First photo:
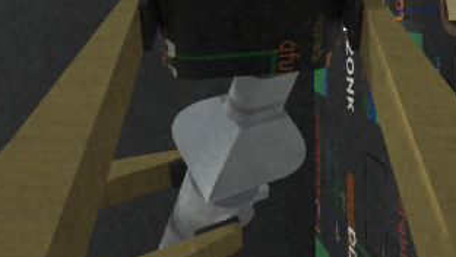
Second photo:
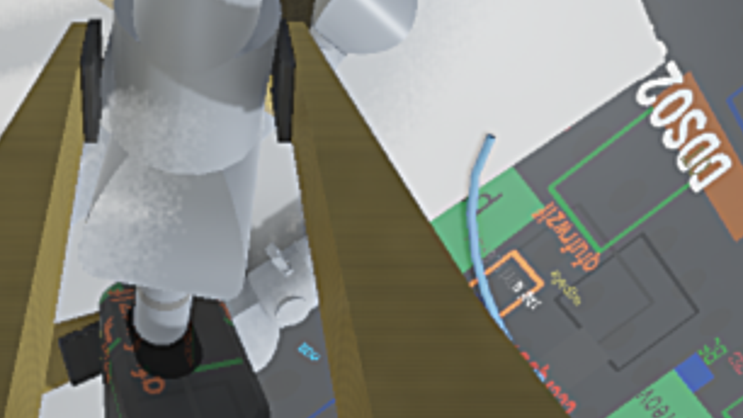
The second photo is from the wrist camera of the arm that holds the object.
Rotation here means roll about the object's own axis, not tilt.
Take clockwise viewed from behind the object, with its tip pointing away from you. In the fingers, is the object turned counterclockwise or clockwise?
Clockwise
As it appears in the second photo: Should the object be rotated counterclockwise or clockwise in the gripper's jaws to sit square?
Counterclockwise
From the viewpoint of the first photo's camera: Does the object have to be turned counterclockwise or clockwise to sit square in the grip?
Clockwise
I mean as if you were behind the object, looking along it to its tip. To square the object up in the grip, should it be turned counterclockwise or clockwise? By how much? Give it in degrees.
9° counterclockwise
